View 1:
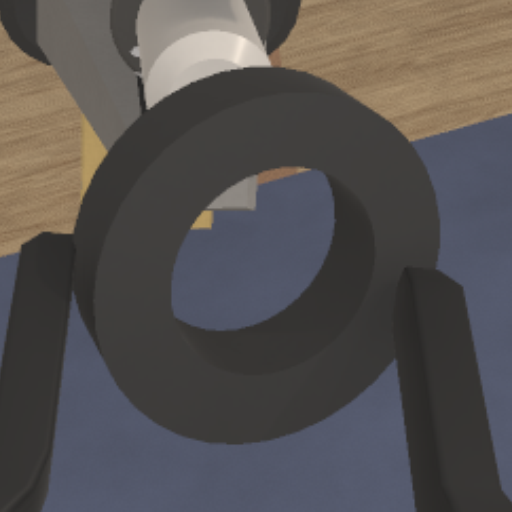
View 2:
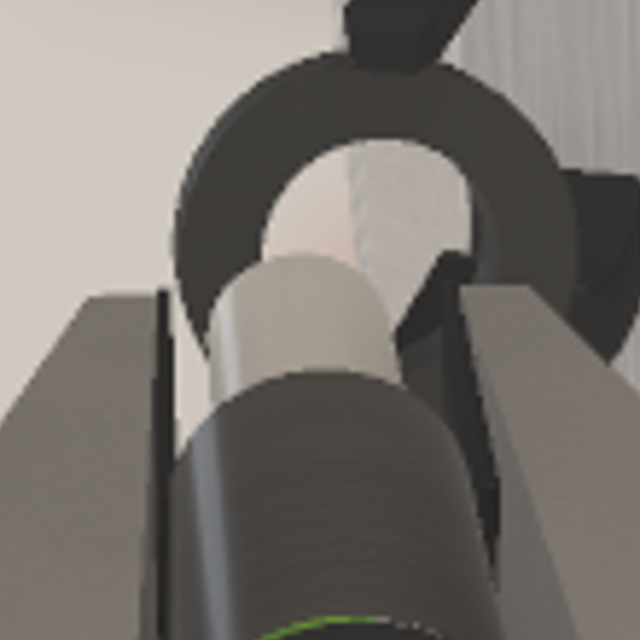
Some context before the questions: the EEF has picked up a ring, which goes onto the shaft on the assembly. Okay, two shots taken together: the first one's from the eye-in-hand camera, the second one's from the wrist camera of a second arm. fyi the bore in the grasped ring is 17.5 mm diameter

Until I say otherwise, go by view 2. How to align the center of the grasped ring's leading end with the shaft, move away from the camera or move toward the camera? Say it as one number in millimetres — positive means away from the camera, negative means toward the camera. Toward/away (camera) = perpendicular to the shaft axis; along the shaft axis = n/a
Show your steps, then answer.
View 2: leading end at (381, 258), shaft at (297, 322)
View 1: leading end at (241, 234), shaft at (213, 101)
Let g be the gap along the axis, d the offset away from view 2's camera, and s the offset to the right in view 2
s ≈ 6.5 mm
In view 2 it looks 3.9 mm out along the axis: 0.47 g - 0.88 d + 0.04 s = 3.9
In view 1 it looks 11.3 mm out along the axis: 0.41 g + 0.38 d + 0.83 s = 11.3
Solving: g = 12.2 mm, d = 2.4 mm
So: -2.4

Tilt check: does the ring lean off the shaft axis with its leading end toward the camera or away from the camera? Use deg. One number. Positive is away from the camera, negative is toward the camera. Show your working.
Leading end at (381, 258)
10 mm back along its center line: (361, 234)
If it were straight, that would be at (369, 200)
The difference has a component of 29.9 px away from the camera
At about 11.75 px/mm, that's 29.9 / 11.75 = 2.5 mm
Its tail end leans asin(2.5 / 10) = 14° that way, so its leading end points toward the camera
So: -14

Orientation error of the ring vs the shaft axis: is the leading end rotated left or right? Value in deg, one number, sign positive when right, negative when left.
6

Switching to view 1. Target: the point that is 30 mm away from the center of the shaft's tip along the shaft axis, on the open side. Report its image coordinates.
(263, 282)

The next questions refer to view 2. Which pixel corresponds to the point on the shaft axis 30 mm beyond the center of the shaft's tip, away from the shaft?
(275, 146)

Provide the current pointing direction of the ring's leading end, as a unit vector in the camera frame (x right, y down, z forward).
[0.09, 0.15, -0.98]

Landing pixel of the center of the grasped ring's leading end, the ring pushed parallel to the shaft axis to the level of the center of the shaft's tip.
(396, 335)

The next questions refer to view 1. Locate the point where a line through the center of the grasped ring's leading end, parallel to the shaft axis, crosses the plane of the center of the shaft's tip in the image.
(224, 168)

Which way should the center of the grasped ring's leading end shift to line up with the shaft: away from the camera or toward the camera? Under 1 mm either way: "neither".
Toward

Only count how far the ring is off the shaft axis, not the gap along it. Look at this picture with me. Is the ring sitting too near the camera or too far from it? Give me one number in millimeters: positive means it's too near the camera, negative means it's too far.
-6.9 mm

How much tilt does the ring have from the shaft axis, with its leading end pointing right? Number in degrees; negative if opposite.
-16
